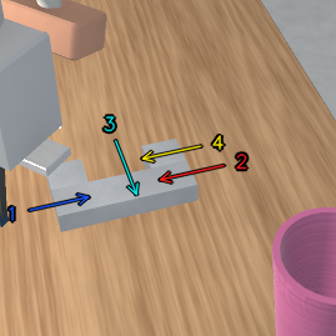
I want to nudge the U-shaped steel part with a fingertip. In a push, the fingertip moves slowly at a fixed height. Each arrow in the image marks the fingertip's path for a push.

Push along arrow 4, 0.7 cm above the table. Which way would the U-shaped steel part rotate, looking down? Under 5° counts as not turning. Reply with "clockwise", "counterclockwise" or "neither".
counterclockwise

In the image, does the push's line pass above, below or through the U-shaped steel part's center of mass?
Above it

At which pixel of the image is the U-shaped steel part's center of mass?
(122, 186)

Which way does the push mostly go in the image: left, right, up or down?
left

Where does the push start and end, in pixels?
From (201, 146) to (142, 158)
